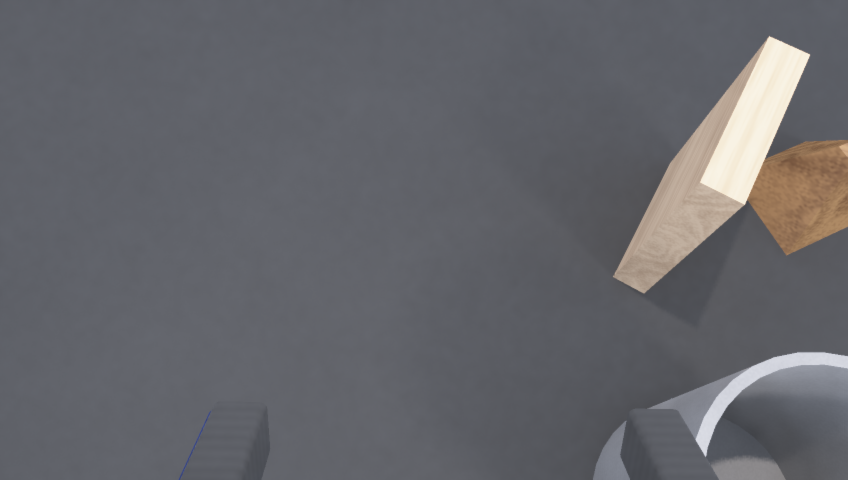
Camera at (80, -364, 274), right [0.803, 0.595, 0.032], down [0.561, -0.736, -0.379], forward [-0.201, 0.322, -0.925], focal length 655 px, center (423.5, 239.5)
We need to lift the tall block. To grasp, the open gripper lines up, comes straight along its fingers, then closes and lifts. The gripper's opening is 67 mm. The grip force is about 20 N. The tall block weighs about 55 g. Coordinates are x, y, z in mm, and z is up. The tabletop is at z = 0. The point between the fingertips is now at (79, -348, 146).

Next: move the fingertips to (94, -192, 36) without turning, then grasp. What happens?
It's held firmly, and lifts cleanly.
